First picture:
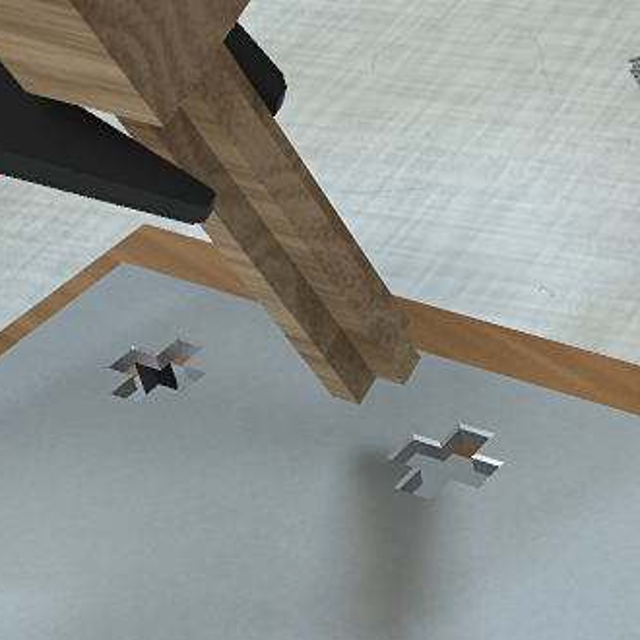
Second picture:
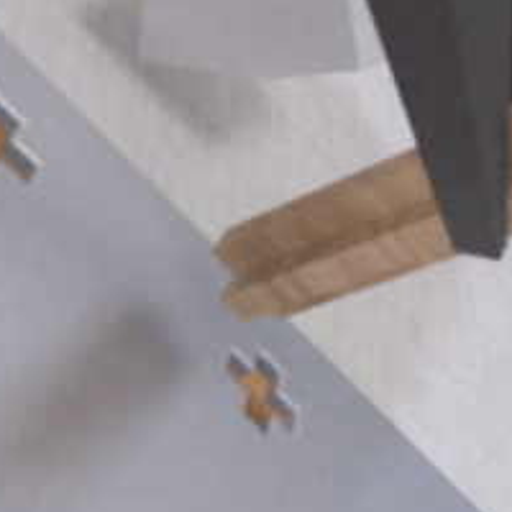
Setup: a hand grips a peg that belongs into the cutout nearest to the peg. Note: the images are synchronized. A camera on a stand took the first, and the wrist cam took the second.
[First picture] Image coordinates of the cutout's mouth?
(444, 460)

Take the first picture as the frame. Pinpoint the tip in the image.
(371, 358)

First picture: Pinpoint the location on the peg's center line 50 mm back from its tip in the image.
(177, 88)

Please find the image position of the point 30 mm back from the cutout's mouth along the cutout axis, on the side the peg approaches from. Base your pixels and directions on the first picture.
(398, 260)

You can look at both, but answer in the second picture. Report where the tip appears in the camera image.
(252, 274)

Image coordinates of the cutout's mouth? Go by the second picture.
(264, 392)

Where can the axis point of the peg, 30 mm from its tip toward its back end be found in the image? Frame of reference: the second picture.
(414, 210)

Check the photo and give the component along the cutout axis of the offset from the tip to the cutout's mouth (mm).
8.7 mm

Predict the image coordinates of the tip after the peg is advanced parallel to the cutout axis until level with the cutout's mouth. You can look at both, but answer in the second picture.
(204, 306)

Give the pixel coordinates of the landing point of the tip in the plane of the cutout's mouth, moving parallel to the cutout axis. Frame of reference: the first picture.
(384, 412)

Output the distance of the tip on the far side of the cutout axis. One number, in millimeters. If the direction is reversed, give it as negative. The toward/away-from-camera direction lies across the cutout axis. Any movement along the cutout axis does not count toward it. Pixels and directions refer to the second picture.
-1.1

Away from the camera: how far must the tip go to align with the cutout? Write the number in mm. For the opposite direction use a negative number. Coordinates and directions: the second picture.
+1.1

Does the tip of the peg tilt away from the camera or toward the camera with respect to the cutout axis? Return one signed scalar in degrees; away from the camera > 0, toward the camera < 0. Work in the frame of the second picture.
+19.2

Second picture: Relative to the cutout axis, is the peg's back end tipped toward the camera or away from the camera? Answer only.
toward

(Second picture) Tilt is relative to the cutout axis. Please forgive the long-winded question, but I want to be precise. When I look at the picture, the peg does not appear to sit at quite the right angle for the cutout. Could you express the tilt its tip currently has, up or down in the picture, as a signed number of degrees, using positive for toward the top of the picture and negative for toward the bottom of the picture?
+8.4°
